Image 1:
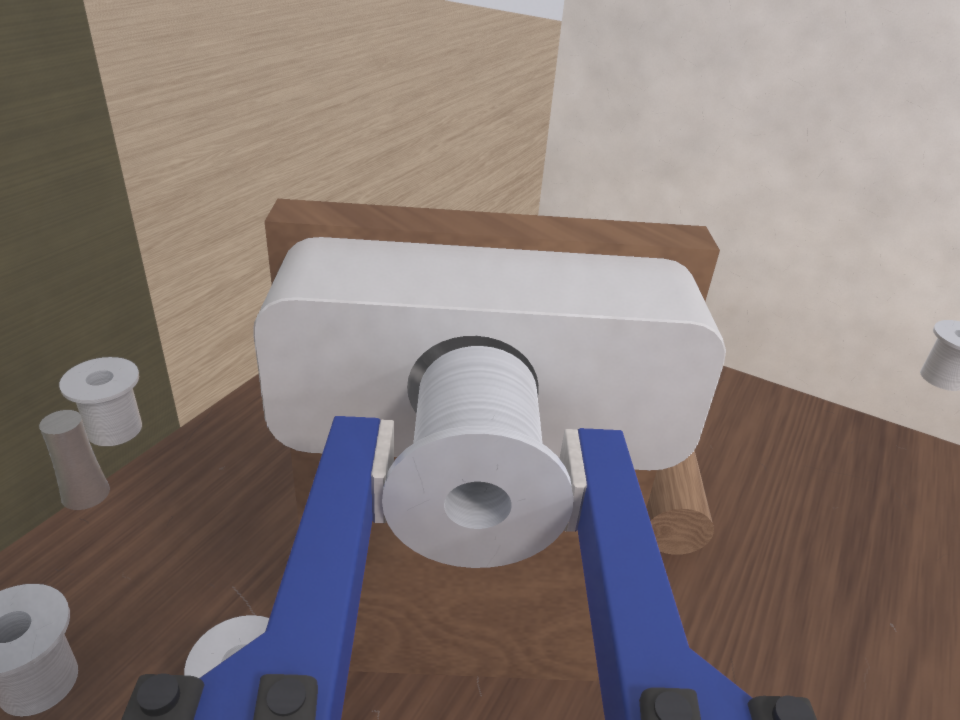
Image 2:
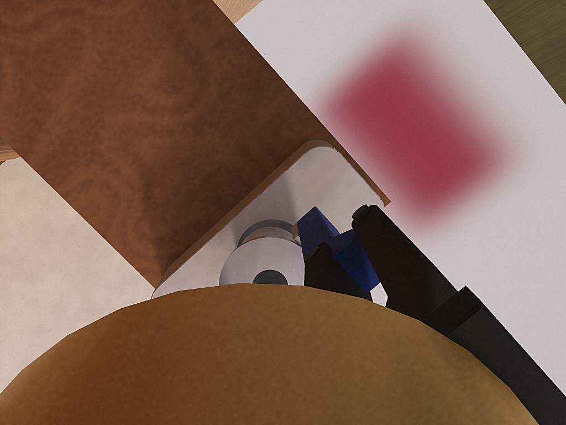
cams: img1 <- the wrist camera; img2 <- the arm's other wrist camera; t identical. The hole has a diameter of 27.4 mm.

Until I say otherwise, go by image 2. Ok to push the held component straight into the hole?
Yes. It's lined up and straight, so guide it straight in.
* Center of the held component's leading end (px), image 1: (478, 394)
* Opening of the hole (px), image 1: (472, 390)
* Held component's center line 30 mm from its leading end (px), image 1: (477, 501)
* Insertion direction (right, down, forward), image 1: [0.00, -0.58, 0.81]
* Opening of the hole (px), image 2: (272, 254)
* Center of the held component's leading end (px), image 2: (270, 258)
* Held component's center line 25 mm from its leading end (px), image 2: (270, 280)
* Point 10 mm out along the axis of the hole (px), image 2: (272, 262)
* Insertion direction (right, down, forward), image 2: [-0.01, -0.21, 0.98]
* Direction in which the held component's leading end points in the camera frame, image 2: [0.00, -0.21, 0.98]
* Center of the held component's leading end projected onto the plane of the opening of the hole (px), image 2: (270, 256)
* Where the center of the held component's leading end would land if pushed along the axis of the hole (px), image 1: (478, 389)

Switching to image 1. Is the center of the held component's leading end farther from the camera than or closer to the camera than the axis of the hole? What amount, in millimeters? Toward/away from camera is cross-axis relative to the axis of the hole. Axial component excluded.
Closer, 0.2 mm

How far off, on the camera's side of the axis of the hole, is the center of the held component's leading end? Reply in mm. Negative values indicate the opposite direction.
0.2

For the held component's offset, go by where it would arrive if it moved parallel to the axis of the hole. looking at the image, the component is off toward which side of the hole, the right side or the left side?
the right side
